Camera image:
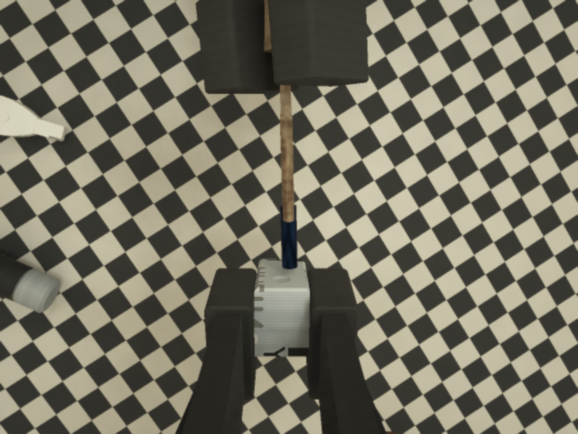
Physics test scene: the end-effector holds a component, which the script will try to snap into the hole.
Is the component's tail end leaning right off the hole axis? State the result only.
No
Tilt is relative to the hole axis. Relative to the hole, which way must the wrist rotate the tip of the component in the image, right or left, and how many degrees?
Left, 2 degrees
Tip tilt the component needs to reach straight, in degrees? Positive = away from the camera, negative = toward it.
-2°
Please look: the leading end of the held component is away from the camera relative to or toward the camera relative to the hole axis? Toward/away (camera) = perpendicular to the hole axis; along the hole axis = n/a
Away
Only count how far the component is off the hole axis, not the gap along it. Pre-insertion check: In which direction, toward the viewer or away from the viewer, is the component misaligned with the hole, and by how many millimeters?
Away from the viewer, 5 mm
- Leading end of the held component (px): (289, 266)
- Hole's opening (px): (281, 279)
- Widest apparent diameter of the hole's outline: 19 px
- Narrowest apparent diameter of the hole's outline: 6 px
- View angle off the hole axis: 71°
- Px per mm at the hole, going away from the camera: 1.4
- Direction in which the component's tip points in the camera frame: [0.02, 0.97, 0.25]
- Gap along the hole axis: 2 mm
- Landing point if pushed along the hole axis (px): (289, 272)
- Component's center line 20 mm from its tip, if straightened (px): (290, 183)
